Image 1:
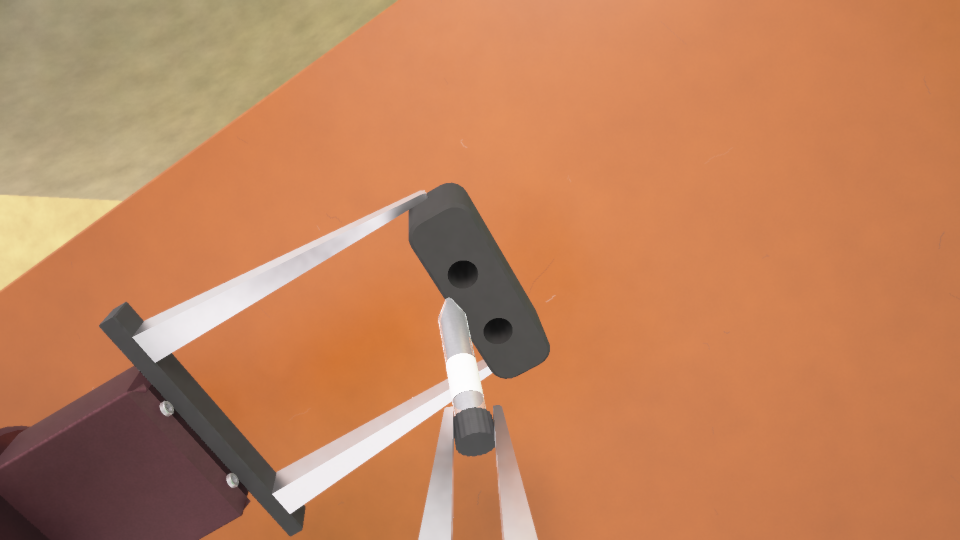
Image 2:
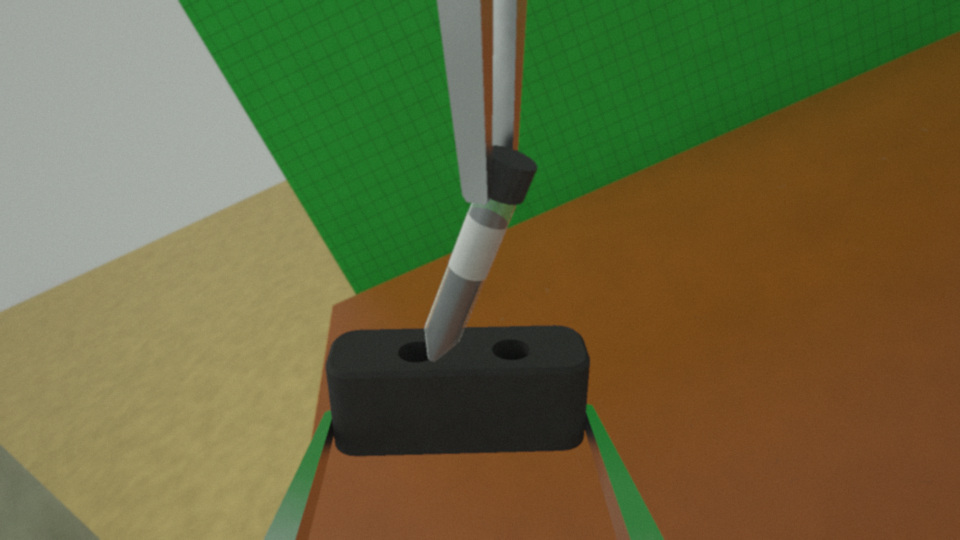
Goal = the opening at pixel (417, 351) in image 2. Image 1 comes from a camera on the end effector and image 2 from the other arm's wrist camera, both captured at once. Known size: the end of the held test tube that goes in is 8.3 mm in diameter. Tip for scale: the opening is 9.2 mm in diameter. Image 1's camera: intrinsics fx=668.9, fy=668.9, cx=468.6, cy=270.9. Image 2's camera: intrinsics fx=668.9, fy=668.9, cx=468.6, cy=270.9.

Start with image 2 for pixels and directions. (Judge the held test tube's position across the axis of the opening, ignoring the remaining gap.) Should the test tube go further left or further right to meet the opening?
left

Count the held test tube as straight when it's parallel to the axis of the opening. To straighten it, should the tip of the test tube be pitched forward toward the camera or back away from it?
The tip should be pitched forward toward the camera.

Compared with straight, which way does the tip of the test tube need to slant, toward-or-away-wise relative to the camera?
Toward the camera

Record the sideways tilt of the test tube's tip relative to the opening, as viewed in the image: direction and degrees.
Left, 19°

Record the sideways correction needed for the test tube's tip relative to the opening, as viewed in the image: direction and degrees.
Right, 19°

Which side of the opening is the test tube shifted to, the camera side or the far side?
The camera side, 8 mm.

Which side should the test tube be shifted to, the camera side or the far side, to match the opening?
The far side, 8 mm.

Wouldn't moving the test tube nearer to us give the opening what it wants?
No
